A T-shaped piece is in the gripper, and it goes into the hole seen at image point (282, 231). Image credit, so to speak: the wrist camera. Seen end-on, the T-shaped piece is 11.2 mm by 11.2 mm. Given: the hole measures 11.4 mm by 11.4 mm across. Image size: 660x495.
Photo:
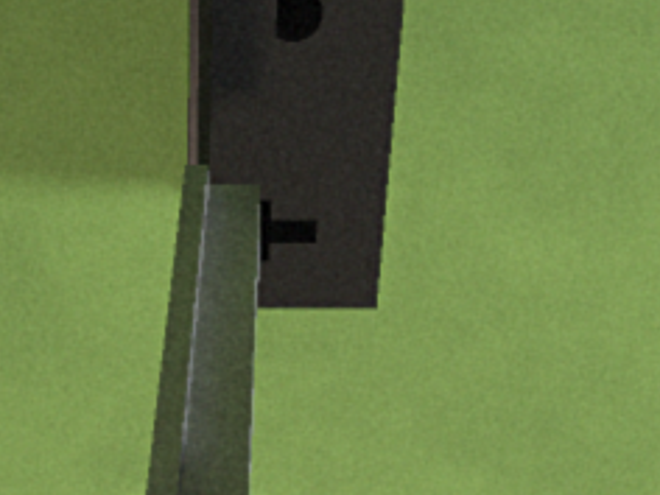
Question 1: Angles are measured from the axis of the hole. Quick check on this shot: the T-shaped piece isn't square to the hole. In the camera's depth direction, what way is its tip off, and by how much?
Toward the camera, 5°

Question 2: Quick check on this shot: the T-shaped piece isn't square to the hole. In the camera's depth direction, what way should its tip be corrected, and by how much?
Away from the camera, 5°

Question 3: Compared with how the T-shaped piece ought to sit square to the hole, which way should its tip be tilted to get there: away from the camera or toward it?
Away from the camera

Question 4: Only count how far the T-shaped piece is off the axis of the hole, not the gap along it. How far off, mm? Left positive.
8.4 mm

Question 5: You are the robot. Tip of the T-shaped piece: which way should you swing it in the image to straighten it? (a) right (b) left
b

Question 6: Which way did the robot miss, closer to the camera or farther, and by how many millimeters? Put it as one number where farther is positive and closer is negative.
-15.1 mm
